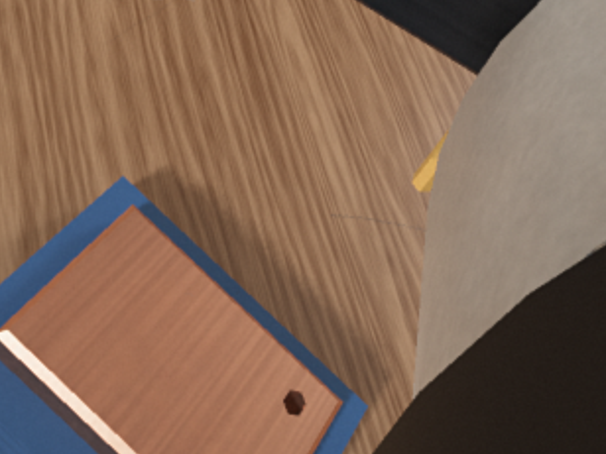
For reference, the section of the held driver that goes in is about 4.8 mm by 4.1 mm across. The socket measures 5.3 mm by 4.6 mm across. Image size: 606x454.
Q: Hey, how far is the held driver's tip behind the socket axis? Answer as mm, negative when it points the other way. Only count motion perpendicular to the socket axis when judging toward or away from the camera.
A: 21.0
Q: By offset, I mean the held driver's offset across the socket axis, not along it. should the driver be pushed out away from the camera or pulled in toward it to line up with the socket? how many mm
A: pulled in toward the camera, 21.0 mm
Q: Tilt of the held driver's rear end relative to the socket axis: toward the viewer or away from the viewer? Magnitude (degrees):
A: toward, 4°
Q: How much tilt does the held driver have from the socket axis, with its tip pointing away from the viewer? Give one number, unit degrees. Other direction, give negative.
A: 4
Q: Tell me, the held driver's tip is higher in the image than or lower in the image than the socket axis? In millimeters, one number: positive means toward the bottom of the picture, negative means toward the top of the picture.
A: -17.6
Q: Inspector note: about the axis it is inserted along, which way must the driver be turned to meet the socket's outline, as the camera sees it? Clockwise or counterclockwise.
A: clockwise
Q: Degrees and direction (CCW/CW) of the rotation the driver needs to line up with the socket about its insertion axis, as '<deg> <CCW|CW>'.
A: 16 CW
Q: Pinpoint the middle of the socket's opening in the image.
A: (294, 402)
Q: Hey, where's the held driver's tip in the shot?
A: (421, 183)
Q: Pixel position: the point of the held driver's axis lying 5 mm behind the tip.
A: (431, 170)
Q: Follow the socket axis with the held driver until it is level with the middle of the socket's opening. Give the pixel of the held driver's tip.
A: (316, 277)
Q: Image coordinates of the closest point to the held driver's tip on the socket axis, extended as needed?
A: (411, 314)
